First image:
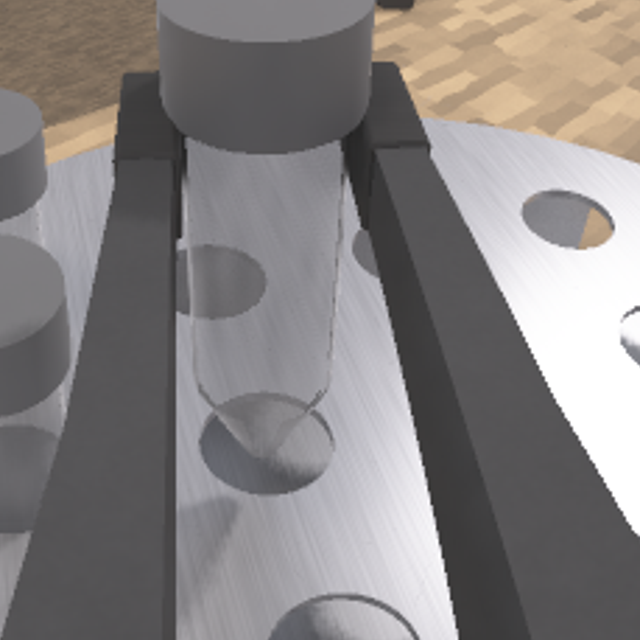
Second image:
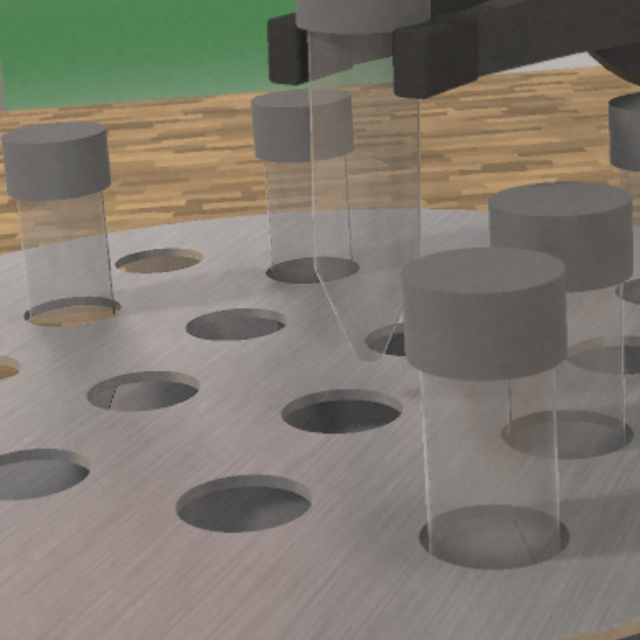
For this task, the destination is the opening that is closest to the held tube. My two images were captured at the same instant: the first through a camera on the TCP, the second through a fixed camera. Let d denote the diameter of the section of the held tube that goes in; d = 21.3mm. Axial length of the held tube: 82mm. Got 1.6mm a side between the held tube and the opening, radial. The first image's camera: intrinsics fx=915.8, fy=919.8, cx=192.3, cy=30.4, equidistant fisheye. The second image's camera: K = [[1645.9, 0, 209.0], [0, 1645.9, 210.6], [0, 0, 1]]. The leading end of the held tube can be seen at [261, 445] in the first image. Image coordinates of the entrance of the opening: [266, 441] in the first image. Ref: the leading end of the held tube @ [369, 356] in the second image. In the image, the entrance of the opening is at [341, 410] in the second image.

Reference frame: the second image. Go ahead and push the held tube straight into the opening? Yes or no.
No. Swing the held tube's tail end 2° left, pivoting on its tip. Shift the held tube 6.2 mm left and 5.4 mm to the near side. Then slide it straight in.
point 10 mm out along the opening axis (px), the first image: [270, 406]
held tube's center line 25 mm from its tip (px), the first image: [263, 344]
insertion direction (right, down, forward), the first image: [-0.01, 0.90, 0.44]
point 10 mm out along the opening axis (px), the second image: [338, 363]
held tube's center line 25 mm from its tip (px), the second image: [367, 238]
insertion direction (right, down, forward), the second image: [0.08, 0.97, 0.24]
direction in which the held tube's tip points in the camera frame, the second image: [0.04, 0.96, 0.27]
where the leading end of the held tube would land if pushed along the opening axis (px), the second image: [372, 399]
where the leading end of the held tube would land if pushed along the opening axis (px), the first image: [258, 476]
